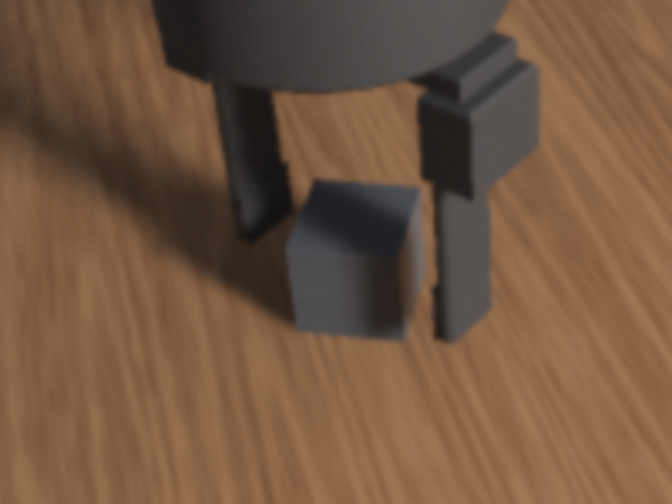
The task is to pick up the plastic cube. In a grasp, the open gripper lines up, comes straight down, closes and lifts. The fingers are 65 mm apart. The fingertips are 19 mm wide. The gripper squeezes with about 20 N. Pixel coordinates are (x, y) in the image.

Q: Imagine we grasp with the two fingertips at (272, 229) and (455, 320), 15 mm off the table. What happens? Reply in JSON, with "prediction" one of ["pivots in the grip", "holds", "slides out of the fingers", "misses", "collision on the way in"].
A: {"prediction": "holds"}
